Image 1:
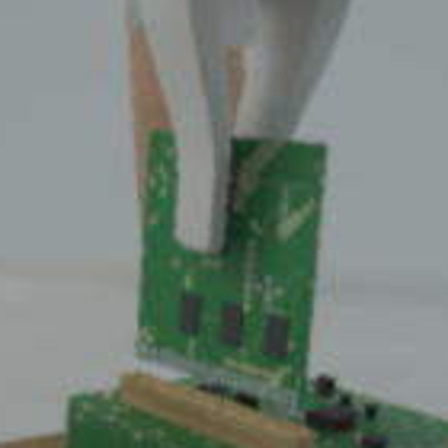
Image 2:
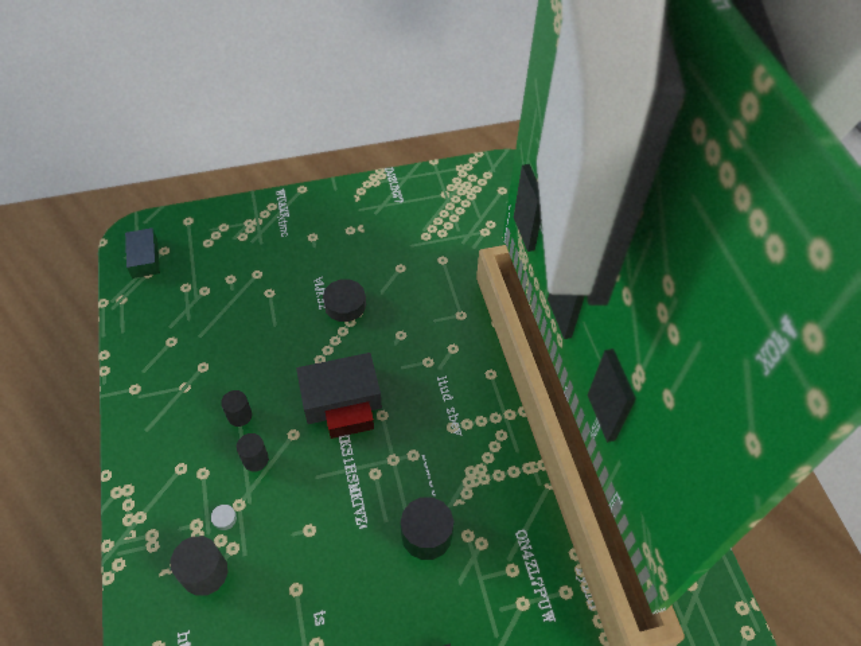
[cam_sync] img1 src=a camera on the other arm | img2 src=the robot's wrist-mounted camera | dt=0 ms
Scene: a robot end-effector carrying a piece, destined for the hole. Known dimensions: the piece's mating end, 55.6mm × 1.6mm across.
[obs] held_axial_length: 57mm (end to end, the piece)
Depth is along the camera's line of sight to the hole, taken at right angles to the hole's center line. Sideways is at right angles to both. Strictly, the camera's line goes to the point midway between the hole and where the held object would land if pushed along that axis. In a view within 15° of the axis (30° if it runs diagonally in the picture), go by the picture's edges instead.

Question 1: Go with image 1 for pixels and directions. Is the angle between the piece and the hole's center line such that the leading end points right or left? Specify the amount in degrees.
Right, 0.7 deg
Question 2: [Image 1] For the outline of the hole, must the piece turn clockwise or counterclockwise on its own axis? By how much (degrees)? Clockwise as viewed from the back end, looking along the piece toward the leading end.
0.0 deg
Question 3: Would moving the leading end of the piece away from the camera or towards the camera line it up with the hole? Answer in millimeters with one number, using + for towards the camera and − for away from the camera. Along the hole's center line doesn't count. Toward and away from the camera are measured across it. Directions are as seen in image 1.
0.1
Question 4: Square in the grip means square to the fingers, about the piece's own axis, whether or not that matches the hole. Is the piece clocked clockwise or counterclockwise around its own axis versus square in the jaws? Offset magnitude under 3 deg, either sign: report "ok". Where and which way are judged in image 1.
Counterclockwise
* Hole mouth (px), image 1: [211, 400]
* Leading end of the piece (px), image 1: [213, 381]
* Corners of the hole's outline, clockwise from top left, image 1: [130, 374], [139, 372], [306, 431], [296, 433]
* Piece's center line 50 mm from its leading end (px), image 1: [229, 166]
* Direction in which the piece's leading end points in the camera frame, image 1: [-0.08, 0.96, 0.26]
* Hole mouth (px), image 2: [566, 412]
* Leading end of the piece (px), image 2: [571, 396]
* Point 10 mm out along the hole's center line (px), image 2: [579, 374]
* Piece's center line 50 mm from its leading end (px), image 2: [684, 76]
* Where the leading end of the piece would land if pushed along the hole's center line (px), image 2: [566, 413]
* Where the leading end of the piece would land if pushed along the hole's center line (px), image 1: [211, 400]
